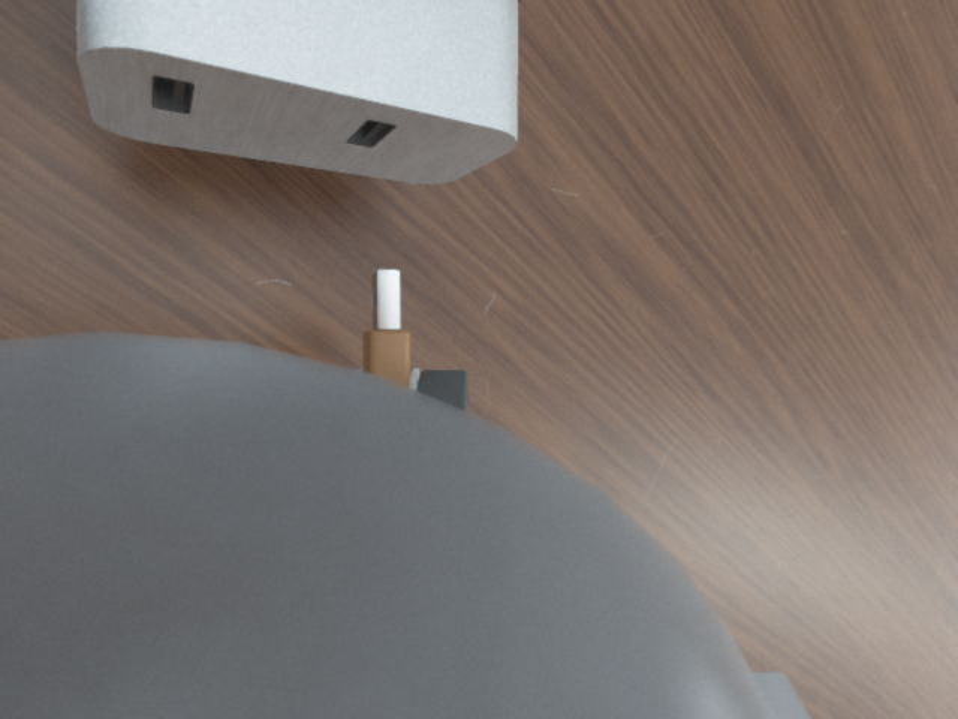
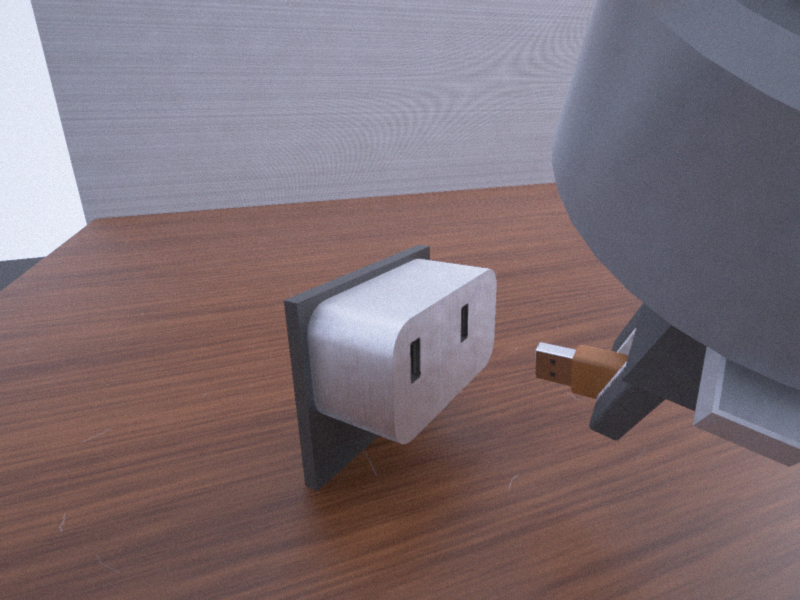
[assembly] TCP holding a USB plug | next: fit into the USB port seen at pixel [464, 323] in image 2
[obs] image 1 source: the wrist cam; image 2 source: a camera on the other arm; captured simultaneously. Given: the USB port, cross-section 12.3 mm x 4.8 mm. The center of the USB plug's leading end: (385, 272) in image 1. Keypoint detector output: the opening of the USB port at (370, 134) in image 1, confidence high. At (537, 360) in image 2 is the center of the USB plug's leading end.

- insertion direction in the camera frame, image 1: [0.00, -1.00, -0.03]
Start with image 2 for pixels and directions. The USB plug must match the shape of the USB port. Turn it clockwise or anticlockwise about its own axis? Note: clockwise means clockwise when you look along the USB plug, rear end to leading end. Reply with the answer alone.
clockwise
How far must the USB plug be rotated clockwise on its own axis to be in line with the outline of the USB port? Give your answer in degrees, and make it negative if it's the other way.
13.7
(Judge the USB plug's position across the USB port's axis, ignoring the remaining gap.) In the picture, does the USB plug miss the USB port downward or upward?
It misses downward in the picture.
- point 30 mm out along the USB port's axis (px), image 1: (371, 299)
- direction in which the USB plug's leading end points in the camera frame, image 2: [-0.84, -0.17, 0.52]
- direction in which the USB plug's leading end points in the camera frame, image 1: [0.00, -1.00, -0.03]
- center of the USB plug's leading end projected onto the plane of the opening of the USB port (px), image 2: (472, 344)
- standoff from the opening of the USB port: 23.6 mm
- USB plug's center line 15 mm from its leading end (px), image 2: (584, 371)
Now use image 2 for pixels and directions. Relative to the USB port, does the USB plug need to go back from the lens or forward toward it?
Forward toward the lens, 11.0 mm.
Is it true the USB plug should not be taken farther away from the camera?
Yes
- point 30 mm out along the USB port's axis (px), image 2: (553, 341)
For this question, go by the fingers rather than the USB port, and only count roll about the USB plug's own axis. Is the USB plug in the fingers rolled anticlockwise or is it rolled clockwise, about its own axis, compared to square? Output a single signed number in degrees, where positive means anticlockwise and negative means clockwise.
-16.6
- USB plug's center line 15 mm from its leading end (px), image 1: (385, 345)
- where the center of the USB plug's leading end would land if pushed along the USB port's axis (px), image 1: (384, 157)
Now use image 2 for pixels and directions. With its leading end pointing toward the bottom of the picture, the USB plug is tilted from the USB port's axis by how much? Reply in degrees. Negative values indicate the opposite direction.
0.0
